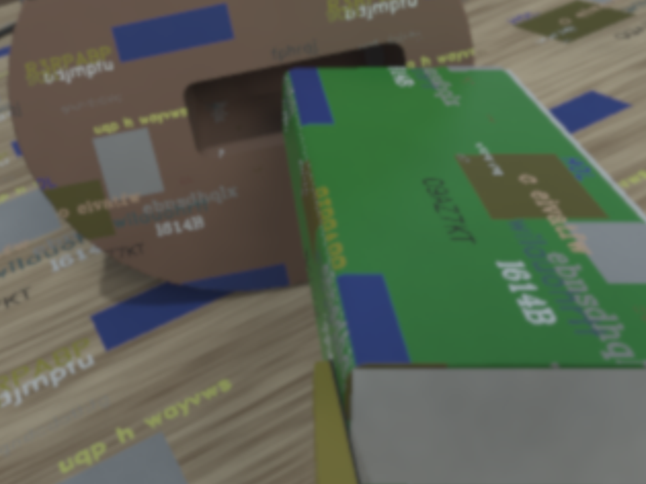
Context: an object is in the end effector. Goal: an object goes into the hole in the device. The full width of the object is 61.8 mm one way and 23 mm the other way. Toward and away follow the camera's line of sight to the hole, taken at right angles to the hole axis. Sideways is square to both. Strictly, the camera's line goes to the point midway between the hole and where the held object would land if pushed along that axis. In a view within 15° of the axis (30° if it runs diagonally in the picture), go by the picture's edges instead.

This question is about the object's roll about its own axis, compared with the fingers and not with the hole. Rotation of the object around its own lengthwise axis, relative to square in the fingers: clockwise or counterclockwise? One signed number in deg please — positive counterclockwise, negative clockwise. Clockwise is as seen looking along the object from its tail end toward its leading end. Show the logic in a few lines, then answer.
Across its leading end, its midline runs from (283, 107) to (505, 104)
Square in the fingers, that would run from (283, 104) to (505, 107)
So it's rolled about 1° counterclockwise
So: 1

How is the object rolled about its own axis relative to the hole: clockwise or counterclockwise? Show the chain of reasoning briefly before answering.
Across its leading end, its midline runs from (283, 107) to (505, 104)
Matched to the hole, that would run from (285, 126) to (505, 84)
So it's rolled about 11° clockwise
So: Clockwise

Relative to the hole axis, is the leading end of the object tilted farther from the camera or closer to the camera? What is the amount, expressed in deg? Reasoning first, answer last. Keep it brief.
Leading end at (394, 105)
50 mm back along its center line: (440, 197)
If it were straight, that would be at (446, 202)
The difference has a component of 6.8 px closer to the camera
At about 3.88 px/mm, that's 6.8 / 3.88 = 1.8 mm
Its tail end leans asin(1.8 / 50) = 2° that way, so its leading end points farther from the camera
So: 2° farther

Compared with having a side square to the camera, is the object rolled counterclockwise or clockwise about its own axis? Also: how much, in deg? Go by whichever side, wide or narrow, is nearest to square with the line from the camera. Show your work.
Across its leading end, its midline runs from (283, 107) to (505, 104)
Square to the camera, that would run from (294, 152) to (497, 57)
So it's rolled about 27° clockwise
So: 27° clockwise

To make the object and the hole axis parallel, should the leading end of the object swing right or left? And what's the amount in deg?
1° left
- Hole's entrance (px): (298, 101)
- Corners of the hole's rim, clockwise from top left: (179, 85), (402, 38), (414, 117), (198, 161)
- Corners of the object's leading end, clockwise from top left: (283, 69), (509, 66), (502, 142), (283, 144)
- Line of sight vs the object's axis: 26°
